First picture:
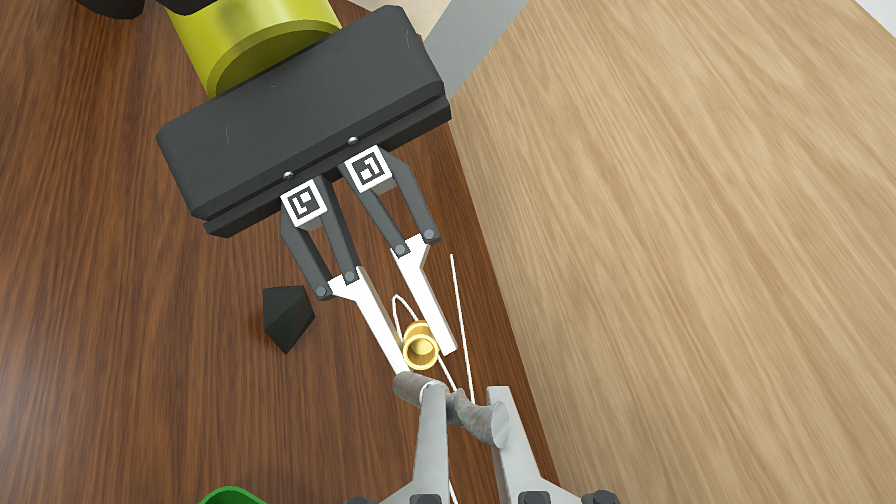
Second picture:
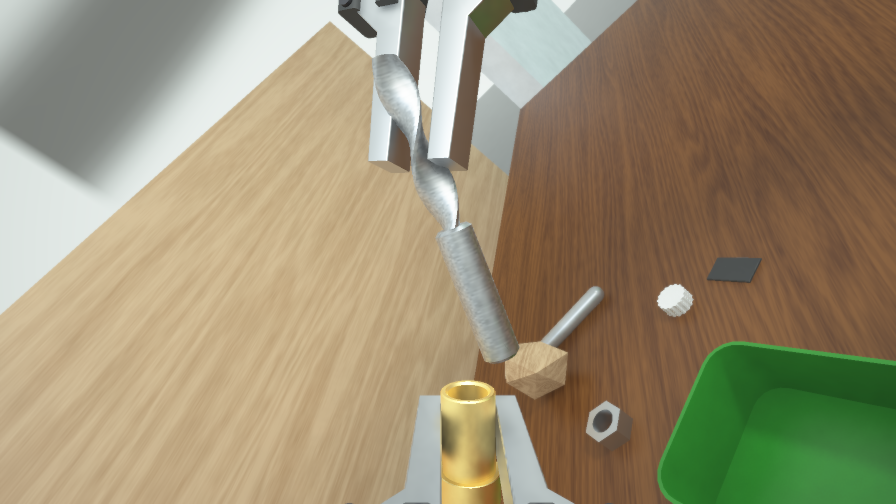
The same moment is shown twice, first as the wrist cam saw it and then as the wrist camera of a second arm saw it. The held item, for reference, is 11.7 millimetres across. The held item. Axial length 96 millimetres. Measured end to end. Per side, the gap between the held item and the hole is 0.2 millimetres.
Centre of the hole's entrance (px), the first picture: [420, 352]
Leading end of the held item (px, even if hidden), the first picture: [404, 384]
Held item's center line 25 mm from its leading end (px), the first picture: [421, 391]
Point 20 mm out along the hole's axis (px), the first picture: [418, 363]
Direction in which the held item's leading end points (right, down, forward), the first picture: [-0.32, 0.13, 0.94]
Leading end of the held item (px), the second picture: [503, 356]
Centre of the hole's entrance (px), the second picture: [467, 390]
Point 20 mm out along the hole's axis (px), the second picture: [466, 325]
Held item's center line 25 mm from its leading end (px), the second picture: [473, 282]
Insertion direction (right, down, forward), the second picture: [0.02, 0.99, 0.14]
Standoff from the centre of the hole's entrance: 7.5 mm
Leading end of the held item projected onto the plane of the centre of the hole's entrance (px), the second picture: [503, 379]
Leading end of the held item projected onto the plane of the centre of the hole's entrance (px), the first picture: [405, 379]

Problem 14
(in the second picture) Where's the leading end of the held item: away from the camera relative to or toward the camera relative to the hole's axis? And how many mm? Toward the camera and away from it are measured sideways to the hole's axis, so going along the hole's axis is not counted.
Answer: Away, 8.6 mm

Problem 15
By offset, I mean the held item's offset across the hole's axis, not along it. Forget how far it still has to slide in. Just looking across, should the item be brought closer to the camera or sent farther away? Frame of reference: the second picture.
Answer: closer

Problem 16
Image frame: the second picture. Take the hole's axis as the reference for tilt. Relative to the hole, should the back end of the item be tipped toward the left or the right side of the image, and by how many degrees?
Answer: Toward the right side, 20 degrees

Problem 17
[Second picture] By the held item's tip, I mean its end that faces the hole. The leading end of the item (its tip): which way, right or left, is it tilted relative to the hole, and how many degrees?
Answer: Right, 20°
